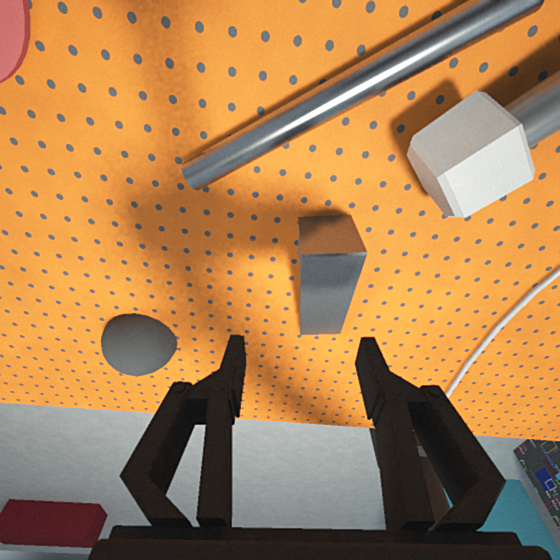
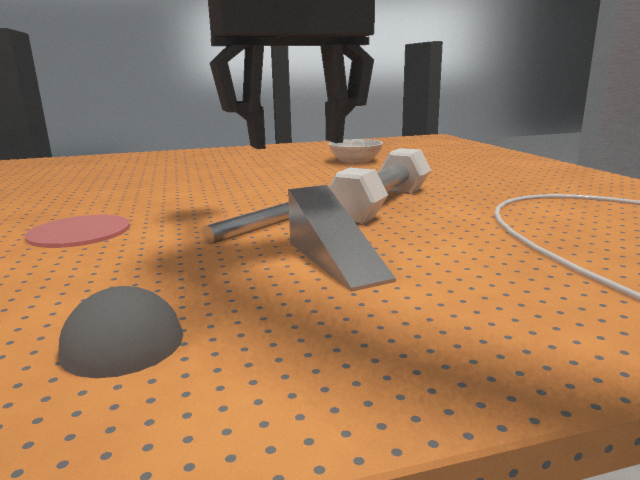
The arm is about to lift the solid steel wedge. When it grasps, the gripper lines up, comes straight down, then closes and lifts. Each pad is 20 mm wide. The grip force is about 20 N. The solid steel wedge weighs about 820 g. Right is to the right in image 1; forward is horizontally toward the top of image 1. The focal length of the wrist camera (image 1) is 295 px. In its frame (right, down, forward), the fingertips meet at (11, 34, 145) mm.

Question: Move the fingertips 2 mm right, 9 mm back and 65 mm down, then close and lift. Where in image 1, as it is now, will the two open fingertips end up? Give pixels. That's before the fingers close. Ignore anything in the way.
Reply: (258, 283) and (338, 284)

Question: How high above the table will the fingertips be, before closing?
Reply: 25 mm

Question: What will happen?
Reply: A finger hits the solid steel wedge on the way in.

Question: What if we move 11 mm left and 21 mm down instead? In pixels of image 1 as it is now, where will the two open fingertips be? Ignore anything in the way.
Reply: (228, 318) and (328, 320)

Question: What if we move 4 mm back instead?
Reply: (246, 353) and (356, 355)

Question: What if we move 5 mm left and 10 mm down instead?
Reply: (238, 333) and (344, 335)

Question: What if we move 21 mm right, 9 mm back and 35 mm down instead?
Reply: (286, 314) and (378, 315)
